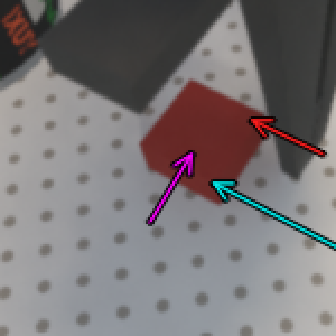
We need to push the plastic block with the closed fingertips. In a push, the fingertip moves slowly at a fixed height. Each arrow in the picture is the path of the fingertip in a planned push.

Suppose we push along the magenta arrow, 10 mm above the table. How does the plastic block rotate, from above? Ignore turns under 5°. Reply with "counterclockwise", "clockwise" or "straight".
straight
